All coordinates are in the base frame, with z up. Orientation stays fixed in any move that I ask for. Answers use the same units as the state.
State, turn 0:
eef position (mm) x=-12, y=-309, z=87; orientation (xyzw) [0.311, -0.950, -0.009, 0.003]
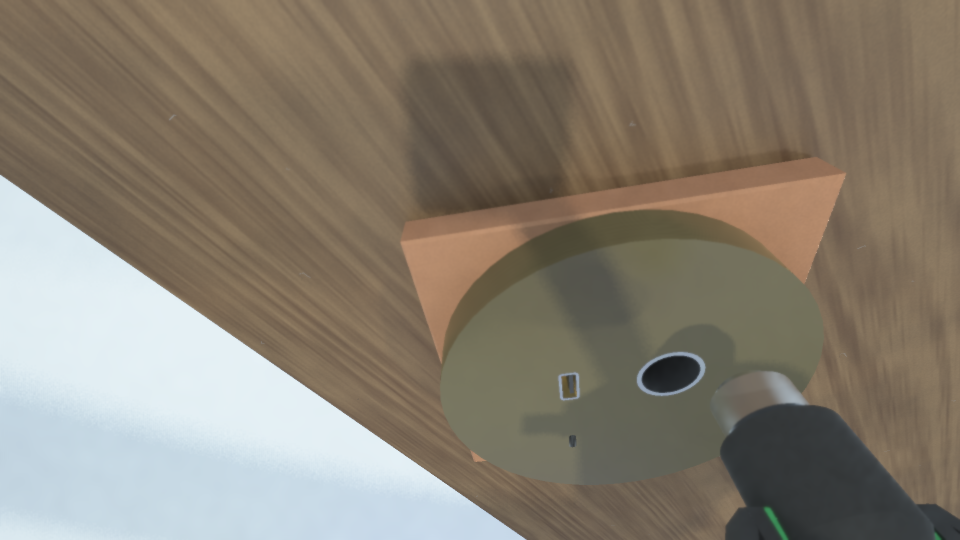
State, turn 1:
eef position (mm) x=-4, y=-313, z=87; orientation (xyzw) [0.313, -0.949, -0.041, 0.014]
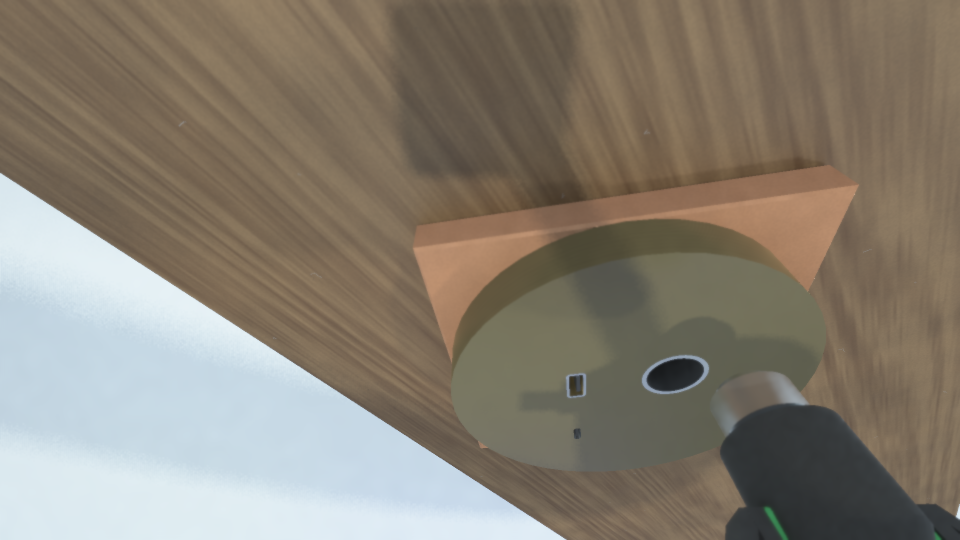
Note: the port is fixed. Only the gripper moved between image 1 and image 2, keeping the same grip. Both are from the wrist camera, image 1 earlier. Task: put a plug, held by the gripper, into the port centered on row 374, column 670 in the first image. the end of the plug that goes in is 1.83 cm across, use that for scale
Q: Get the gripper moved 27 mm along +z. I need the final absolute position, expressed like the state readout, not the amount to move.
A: x=-4, y=-313, z=114

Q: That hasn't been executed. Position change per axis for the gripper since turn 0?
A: x=8, y=-4, z=0

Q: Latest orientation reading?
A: [0.313, -0.949, -0.041, 0.014]
